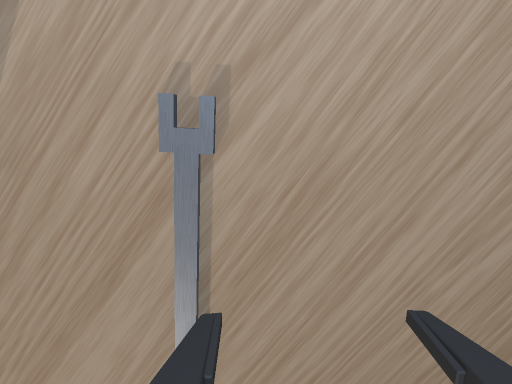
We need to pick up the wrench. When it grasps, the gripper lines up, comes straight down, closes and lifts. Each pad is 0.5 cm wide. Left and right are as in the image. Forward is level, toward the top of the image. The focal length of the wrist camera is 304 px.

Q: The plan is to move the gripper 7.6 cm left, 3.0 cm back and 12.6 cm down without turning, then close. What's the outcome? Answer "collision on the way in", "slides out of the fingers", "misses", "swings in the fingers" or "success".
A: success

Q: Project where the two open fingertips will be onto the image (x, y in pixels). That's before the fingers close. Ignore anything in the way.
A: (140, 249) and (225, 248)

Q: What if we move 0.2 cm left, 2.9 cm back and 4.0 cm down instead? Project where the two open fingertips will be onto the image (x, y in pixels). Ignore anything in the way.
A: (226, 316) and (355, 315)

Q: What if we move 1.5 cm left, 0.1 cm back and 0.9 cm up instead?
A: (174, 338) and (374, 335)

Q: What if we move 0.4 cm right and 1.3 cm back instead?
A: (233, 349) and (411, 347)

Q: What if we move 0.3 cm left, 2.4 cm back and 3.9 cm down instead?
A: (224, 310) and (355, 308)

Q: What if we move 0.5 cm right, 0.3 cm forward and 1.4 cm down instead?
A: (238, 289) and (401, 287)
